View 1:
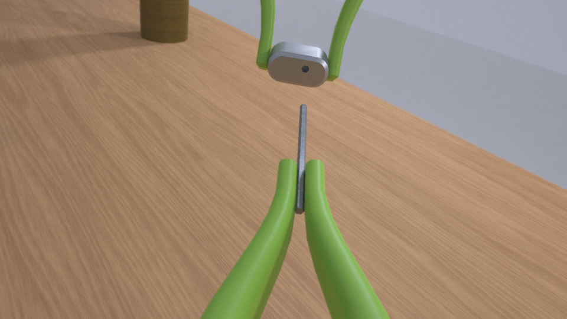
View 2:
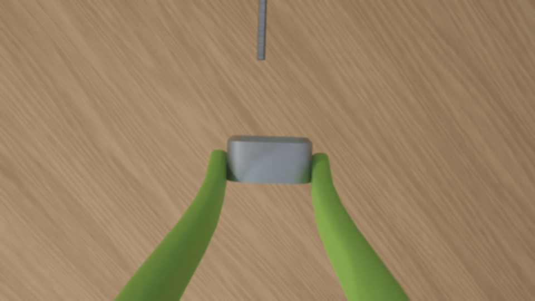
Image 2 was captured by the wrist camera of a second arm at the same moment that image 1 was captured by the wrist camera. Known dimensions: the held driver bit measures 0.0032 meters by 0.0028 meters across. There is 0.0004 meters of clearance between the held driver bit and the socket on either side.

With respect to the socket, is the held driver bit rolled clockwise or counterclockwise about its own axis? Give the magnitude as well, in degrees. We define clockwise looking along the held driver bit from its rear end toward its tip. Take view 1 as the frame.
Hard to tell from this view: somewhere between 27 degrees clockwise and 12 degrees counterclockwise. I'd look again from closer, or from another side.
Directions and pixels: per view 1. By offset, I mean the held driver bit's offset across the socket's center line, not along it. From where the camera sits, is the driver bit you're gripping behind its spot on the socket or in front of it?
Behind
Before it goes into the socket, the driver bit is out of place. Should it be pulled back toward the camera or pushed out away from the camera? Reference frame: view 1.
Pulled back
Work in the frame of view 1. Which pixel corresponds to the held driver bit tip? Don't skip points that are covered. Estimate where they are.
(303,106)
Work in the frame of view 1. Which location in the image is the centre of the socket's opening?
(305,69)
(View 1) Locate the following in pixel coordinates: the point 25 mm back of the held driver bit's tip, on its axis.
(302,134)
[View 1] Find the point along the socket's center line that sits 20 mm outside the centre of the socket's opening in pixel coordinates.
(304,85)
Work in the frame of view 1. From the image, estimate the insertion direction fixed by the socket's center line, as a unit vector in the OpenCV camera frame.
[0.05, -0.56, 0.83]
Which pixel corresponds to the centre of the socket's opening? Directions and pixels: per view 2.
(260,136)
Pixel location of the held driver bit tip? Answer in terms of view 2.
(260,59)
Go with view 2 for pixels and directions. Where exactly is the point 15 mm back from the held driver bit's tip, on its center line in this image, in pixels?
(262,18)
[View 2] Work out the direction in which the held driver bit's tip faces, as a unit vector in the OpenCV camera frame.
[-0.03, 1.00, 0.07]
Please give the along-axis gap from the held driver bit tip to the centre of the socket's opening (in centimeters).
2.82 cm
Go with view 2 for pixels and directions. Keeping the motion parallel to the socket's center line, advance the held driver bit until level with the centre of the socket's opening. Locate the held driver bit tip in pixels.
(258,135)
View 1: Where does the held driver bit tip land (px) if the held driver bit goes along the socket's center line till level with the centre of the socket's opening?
(304,81)
